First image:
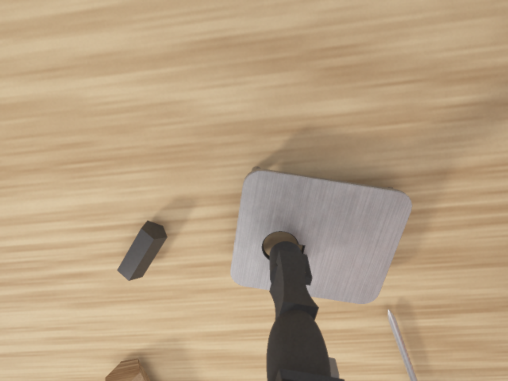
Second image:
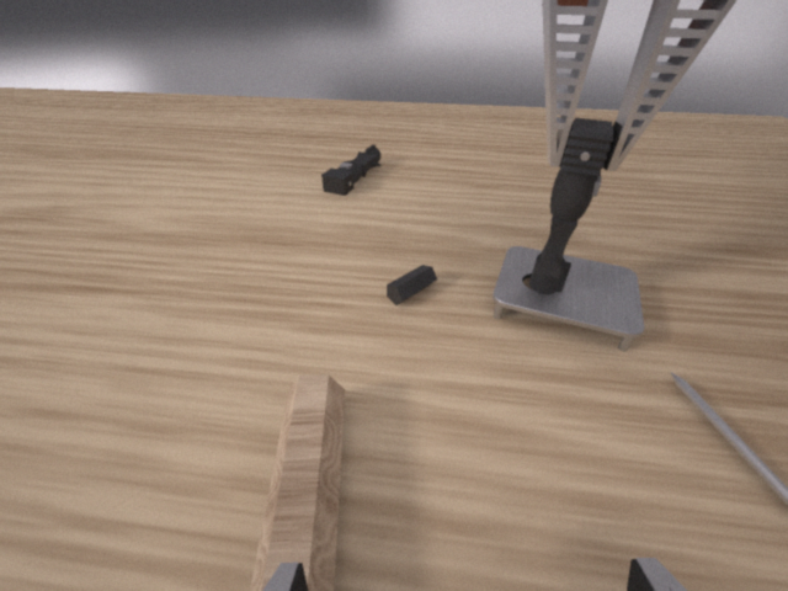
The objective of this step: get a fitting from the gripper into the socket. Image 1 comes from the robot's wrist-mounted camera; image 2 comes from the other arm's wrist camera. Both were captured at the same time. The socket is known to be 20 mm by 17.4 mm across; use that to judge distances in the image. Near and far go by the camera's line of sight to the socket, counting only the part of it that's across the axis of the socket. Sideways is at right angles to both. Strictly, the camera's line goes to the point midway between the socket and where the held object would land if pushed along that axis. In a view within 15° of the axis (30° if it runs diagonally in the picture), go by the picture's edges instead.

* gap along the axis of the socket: 0.000 m
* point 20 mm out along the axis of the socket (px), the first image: [282, 272]
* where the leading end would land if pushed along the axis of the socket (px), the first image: [285, 254]
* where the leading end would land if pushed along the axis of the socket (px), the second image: [543, 286]
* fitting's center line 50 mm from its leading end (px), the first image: [294, 336]
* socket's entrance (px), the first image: [280, 247]

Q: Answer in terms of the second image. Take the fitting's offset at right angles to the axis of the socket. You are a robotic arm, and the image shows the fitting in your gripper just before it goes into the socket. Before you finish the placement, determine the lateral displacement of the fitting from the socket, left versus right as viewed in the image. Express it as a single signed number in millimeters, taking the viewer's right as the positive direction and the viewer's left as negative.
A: +3 mm

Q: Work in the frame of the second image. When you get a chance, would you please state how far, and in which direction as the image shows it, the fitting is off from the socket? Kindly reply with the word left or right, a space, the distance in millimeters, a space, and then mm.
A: right 3 mm

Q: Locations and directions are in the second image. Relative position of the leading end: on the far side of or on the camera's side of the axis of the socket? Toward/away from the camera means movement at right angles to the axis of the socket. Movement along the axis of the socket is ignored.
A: camera's side
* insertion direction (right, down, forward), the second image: [-0.01, 0.78, 0.63]
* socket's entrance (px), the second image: [538, 282]
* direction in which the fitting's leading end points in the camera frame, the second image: [-0.01, 0.78, 0.63]
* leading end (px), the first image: [285, 254]
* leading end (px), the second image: [543, 286]
